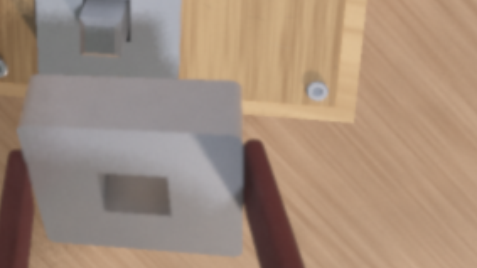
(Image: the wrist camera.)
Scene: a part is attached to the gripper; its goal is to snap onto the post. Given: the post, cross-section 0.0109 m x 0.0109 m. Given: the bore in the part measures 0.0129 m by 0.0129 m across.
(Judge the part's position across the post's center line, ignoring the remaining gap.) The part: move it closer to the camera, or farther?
Farther

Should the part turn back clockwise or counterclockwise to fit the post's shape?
clockwise

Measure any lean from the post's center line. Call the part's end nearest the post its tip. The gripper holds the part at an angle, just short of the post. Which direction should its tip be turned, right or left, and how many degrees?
Right, 5 degrees

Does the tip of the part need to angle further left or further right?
Further right

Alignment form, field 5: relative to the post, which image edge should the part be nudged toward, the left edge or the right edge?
Left edge

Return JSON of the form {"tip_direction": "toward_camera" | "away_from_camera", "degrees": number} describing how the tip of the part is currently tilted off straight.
{"tip_direction": "toward_camera", "degrees": 21}

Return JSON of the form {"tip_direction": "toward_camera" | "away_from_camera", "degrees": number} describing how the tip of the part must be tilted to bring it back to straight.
{"tip_direction": "away_from_camera", "degrees": 21}
